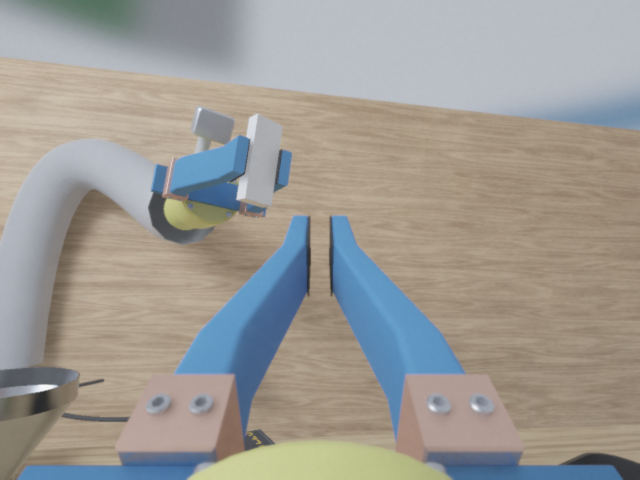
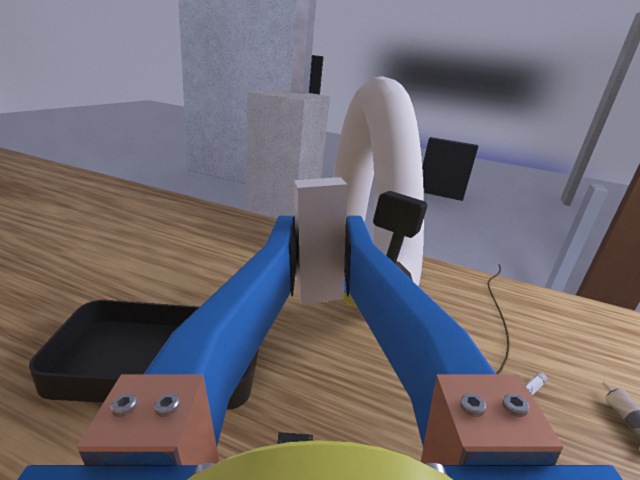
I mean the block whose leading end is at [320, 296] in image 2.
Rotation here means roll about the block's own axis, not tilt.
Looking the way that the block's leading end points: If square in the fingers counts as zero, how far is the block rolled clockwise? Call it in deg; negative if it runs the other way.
-13

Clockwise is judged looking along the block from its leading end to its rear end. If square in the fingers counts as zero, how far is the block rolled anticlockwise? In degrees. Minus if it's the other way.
-13

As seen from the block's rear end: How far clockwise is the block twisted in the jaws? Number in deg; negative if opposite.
-13
